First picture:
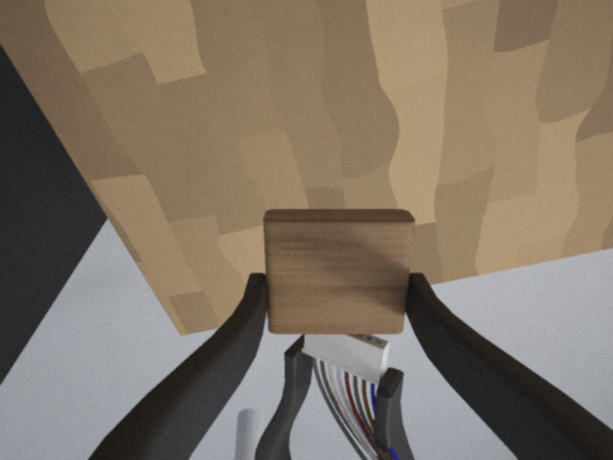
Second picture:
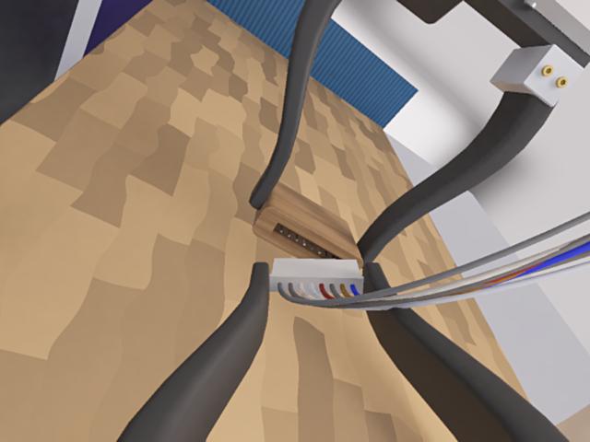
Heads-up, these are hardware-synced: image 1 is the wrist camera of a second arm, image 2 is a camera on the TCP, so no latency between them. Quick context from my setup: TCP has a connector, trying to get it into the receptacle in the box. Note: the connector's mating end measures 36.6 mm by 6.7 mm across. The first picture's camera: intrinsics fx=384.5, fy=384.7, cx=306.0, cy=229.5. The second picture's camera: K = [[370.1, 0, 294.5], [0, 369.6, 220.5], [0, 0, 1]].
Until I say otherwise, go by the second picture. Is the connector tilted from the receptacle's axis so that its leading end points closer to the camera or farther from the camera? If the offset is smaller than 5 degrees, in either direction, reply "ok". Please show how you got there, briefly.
Leading end at (315, 265)
10 mm back along its center line: (315, 275)
If it were straight, that would be at (316, 276)
The difference has a component of 0.9 px closer to the camera
At about 2.03 px/mm, that's 0.9 / 2.03 = 0.4 mm
Its rear end leans asin(0.4 / 10) = 2° that way, so its leading end points farther from the camera
=> ok
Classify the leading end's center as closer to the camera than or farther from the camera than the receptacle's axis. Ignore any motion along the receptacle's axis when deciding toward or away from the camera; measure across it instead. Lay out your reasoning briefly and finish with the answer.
The second picture: leading end at (315, 265), receptacle at (308, 248)
The first picture: leading end at (346, 329), receptacle at (334, 322)
Let g be the gap along the axis, d the offset away from the second picture's camera, and s the offset to the right in the second picture
s ≈ 2.0 mm
In the second picture it looks 8.1 mm out along the axis: 0.44 g + 0.9 d - 0.01 s = 8.1
In the first picture it looks 2.8 mm out along the axis: 0.82 g - 0.47 d + 0.32 s = 2.8
Solving: g = 6.1 mm, d = 6.0 mm
=> farther
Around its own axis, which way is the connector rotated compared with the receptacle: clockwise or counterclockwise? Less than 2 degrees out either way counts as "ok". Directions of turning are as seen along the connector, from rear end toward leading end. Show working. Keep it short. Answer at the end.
Across its leading end, its midline runs from (274, 264) to (355, 266)
Matched to the receptacle, that would run from (280, 245) to (348, 284)
So it's rolled about 31° counterclockwise
=> counterclockwise
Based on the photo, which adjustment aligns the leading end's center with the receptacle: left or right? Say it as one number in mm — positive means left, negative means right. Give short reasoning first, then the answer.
Leading end at (315, 265), receptacle at (308, 248)
Gap along the axis ≈ 6.2 mm
Pushed straight in, it lands at (314, 259)
Its miss has a component of 4.2 px right
Scale that way ≈ 2.15 px/mm
Offset = 4.2 / 2.15 = 2.0 mm
=> 2.0
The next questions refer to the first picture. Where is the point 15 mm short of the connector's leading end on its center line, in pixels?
(343, 358)
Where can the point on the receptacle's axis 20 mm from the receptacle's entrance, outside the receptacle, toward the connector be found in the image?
(333, 361)
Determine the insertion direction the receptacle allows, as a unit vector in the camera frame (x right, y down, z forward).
[0.00, -0.93, -0.37]
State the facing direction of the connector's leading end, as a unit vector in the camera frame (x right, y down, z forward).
[0.06, -0.93, -0.35]
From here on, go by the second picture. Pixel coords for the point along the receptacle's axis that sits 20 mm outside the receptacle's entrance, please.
(310, 269)
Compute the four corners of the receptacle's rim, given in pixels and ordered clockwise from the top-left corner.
(278, 222), (345, 260), (337, 272), (269, 234)
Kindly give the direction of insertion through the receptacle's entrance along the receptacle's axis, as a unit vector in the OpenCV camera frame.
[-0.02, -0.37, 0.93]
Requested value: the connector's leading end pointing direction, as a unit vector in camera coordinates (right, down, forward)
[0.03, -0.33, 0.94]
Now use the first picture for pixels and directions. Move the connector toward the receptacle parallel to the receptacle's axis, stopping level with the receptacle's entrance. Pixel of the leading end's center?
(347, 317)
